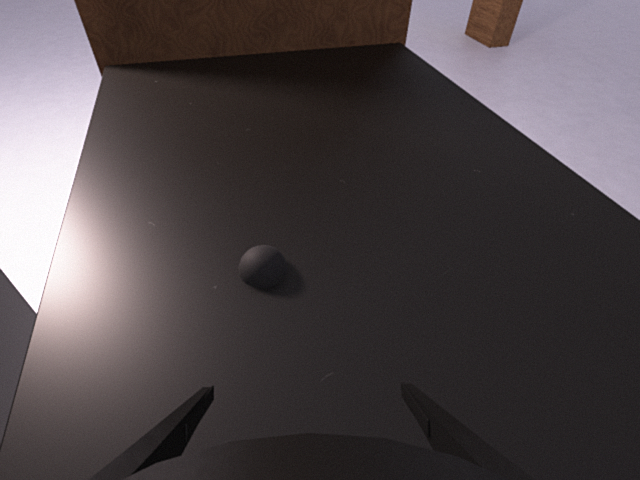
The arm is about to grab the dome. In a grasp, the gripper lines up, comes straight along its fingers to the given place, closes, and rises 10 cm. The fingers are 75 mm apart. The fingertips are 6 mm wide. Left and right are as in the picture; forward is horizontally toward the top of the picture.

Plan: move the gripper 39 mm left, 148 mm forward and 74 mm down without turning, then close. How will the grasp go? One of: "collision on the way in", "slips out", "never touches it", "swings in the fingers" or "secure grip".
slips out

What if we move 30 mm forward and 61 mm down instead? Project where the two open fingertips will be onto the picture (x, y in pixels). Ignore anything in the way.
(242, 391) and (375, 389)

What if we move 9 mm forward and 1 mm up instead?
(217, 371) and (398, 368)

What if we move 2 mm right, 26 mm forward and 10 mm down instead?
(232, 348) and (393, 346)

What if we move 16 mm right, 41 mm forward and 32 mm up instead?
(257, 263) and (435, 261)
